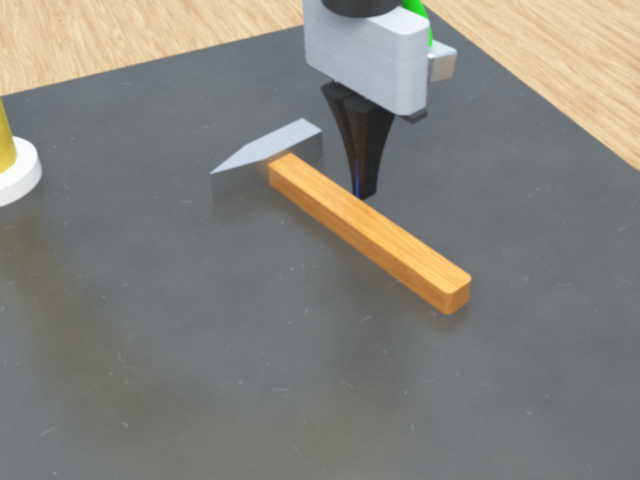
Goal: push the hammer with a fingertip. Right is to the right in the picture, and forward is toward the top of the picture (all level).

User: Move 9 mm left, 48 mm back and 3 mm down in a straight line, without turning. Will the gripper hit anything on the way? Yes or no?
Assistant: Yes
